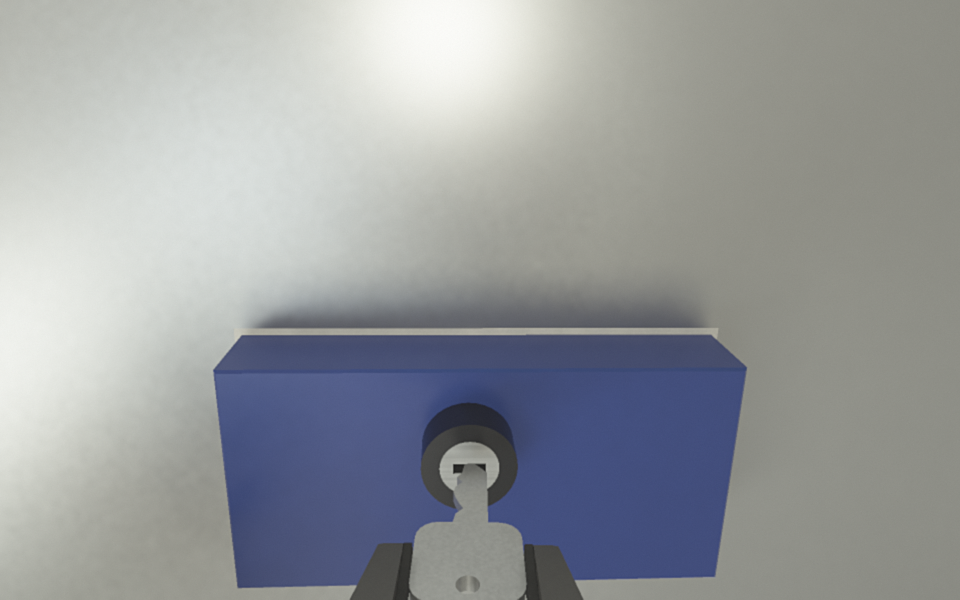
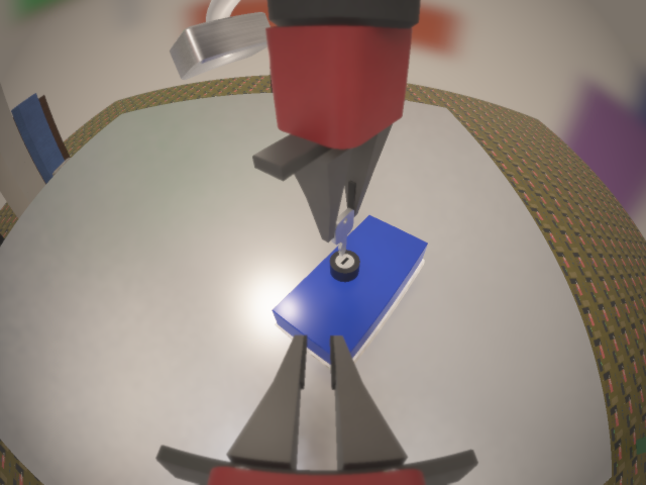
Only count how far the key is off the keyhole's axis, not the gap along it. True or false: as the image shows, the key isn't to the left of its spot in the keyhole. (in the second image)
False
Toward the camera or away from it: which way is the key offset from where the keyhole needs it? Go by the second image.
Away
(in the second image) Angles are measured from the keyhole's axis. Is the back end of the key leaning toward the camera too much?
Yes
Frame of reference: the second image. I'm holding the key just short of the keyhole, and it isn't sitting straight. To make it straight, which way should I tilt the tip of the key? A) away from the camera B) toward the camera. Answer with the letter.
B
